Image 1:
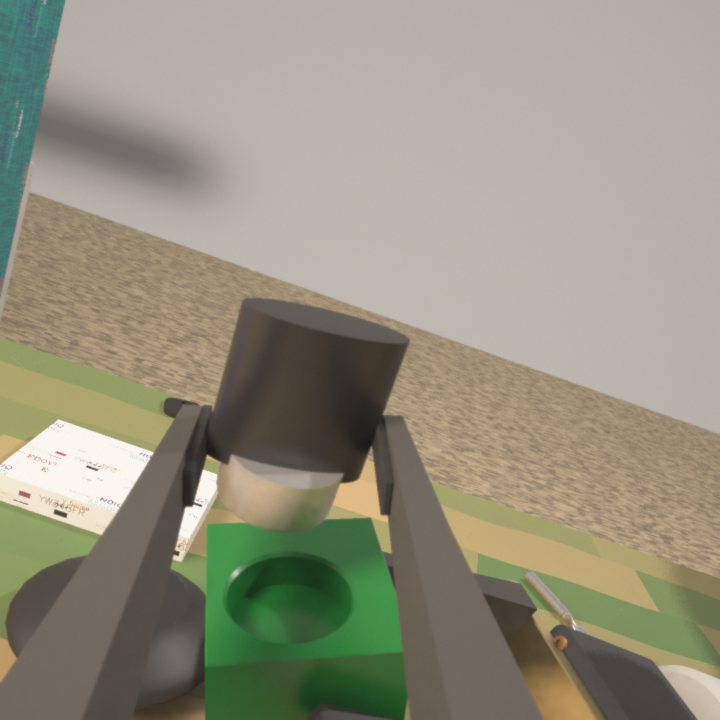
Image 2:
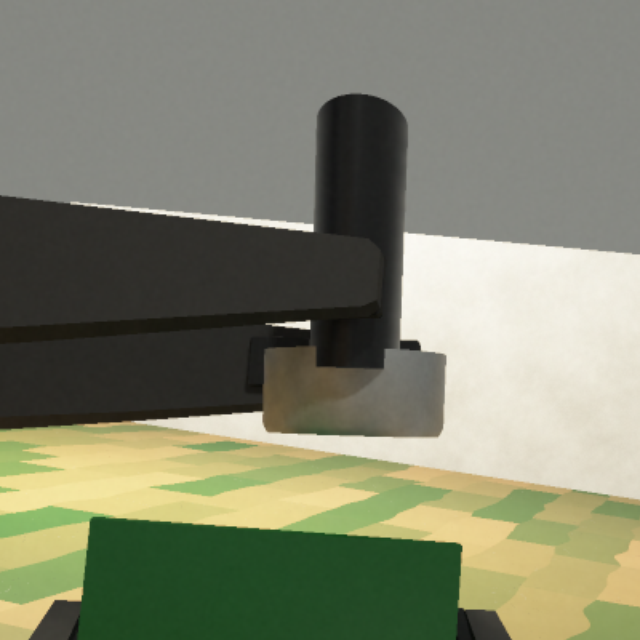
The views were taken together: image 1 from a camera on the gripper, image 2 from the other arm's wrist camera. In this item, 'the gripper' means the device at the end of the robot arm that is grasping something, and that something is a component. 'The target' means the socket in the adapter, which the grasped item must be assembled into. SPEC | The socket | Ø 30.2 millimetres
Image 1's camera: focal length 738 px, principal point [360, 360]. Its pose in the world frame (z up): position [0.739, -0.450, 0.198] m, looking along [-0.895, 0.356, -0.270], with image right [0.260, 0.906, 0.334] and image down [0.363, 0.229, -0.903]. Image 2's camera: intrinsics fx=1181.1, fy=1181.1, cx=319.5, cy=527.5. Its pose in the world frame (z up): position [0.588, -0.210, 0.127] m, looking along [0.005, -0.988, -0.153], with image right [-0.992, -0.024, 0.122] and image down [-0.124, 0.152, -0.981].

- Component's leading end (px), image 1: [273, 496]
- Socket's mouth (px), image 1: [290, 593]
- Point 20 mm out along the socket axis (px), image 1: [294, 524]
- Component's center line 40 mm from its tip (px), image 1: [319, 350]
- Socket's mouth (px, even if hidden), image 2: [262, 548]
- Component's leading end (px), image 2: [352, 434]
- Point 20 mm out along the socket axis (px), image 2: [273, 421]
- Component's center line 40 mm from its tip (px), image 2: [361, 177]
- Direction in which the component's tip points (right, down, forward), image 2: [-0.03, 1.00, 0.09]
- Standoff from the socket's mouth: 20 mm
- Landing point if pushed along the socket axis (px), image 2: [342, 557]
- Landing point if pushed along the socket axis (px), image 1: [270, 561]

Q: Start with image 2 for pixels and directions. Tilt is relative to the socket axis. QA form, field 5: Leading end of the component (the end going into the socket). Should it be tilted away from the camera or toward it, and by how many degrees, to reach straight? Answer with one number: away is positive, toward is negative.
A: -12°

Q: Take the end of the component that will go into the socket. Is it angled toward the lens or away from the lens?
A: Away from the lens

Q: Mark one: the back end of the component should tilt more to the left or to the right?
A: right

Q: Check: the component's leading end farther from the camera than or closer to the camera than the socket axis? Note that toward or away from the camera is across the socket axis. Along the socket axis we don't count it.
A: Farther

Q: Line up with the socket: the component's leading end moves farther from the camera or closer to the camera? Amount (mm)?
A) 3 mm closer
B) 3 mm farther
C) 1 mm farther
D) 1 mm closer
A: A
